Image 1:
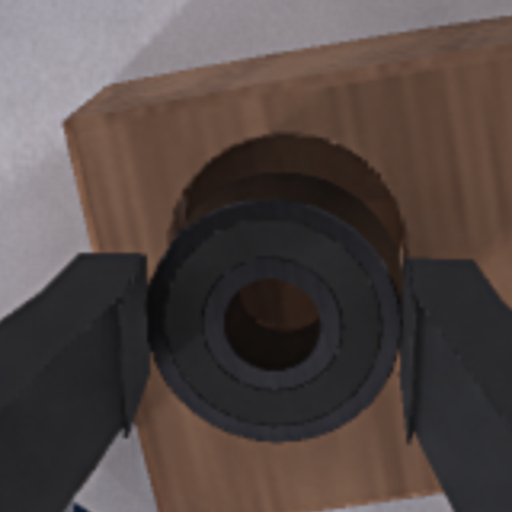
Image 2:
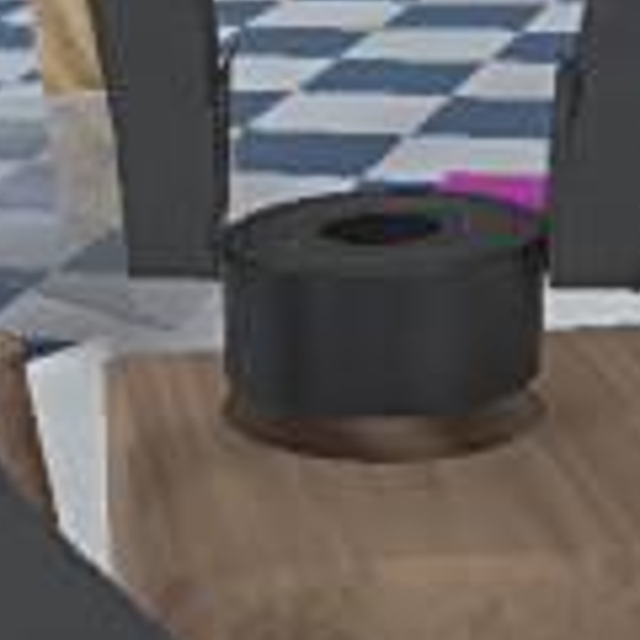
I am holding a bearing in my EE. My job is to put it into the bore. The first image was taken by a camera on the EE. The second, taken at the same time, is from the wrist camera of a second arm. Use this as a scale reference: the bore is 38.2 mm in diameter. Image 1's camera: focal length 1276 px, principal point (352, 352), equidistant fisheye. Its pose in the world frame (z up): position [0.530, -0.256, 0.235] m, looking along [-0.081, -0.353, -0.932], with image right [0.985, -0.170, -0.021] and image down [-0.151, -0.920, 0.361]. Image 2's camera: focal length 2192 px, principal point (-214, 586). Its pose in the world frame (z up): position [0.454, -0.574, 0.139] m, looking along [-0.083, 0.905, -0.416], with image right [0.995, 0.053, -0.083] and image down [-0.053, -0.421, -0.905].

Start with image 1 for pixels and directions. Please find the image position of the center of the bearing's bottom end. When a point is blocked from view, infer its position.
(284, 288)
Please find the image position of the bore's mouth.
(287, 251)
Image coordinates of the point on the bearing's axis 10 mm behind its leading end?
(277, 309)
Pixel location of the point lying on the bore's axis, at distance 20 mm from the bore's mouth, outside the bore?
(278, 290)
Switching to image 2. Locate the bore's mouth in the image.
(379, 405)
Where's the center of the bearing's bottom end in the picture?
(380, 365)
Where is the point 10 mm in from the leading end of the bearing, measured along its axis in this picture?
(380, 286)
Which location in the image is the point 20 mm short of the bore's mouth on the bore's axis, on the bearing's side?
(384, 250)
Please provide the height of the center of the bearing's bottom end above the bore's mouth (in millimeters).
7 mm
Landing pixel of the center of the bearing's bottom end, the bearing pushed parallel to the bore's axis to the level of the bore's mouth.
(379, 416)
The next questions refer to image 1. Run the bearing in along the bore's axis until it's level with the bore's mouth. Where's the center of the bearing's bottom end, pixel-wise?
(287, 275)
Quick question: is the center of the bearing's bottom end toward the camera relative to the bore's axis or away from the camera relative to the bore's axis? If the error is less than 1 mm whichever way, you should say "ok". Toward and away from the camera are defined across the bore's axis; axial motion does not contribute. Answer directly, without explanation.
Away
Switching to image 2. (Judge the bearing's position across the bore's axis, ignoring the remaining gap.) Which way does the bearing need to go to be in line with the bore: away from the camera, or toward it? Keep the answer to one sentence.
It needs to go away from the camera.
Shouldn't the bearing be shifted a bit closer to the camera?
No
